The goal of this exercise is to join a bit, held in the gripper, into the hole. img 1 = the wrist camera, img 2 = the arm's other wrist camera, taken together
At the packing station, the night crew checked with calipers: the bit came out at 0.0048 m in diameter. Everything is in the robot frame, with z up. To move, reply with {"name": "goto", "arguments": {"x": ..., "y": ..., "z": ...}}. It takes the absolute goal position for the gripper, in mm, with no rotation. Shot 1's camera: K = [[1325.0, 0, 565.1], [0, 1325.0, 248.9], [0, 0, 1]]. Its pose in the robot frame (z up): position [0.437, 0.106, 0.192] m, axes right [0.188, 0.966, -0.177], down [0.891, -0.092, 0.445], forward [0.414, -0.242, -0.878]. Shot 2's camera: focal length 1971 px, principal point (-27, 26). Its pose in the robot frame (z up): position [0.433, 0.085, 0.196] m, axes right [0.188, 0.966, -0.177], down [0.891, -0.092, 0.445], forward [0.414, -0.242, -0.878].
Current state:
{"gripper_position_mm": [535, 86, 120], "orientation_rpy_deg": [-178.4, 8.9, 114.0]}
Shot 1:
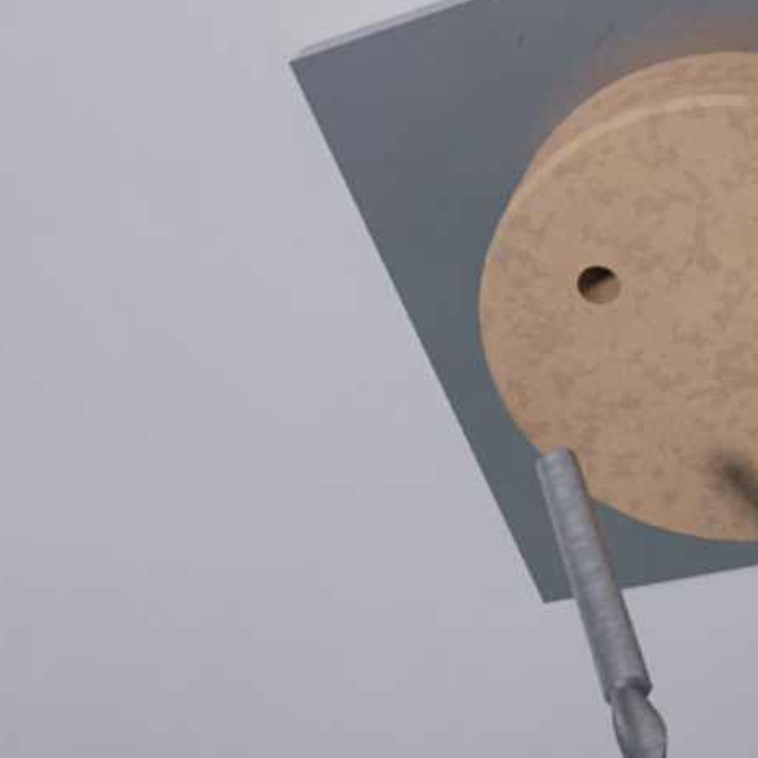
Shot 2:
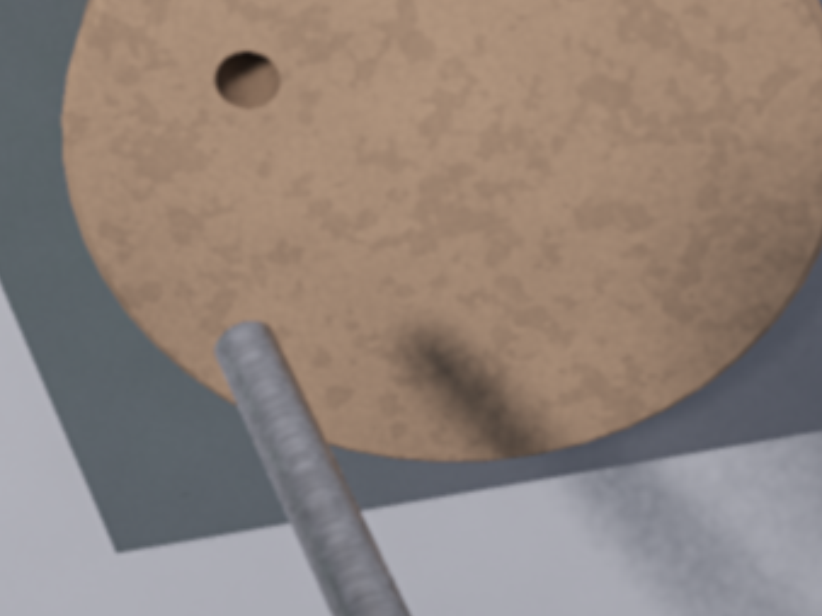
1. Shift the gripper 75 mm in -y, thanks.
{"name": "goto", "arguments": {"x": 535, "y": 11, "z": 120}}
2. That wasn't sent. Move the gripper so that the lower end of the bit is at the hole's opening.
{"name": "goto", "arguments": {"x": 536, "y": 84, "z": 76}}
